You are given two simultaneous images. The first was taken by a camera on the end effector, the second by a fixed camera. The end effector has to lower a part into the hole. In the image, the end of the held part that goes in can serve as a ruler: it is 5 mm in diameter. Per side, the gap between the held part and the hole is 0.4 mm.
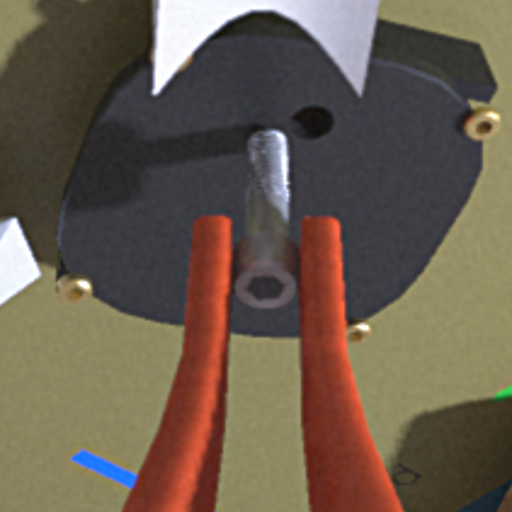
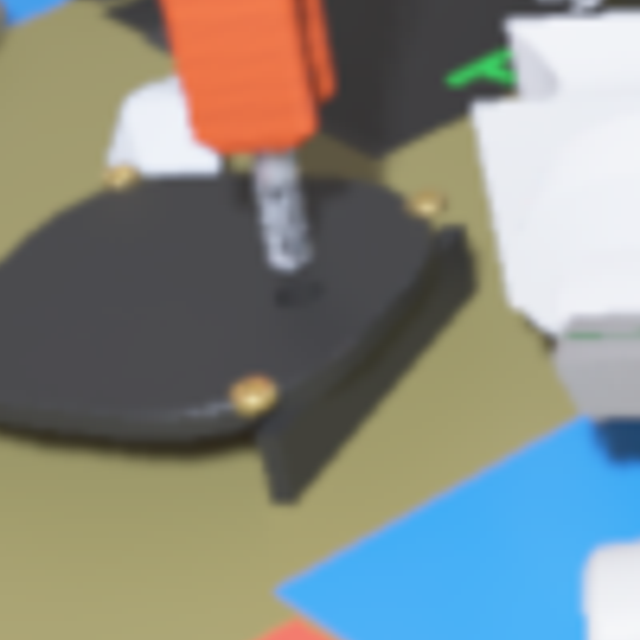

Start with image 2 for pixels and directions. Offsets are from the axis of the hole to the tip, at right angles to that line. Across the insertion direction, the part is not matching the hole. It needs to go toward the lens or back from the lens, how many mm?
Toward the lens, 6.0 mm.
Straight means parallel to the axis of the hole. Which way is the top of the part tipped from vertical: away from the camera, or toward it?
away
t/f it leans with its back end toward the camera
false
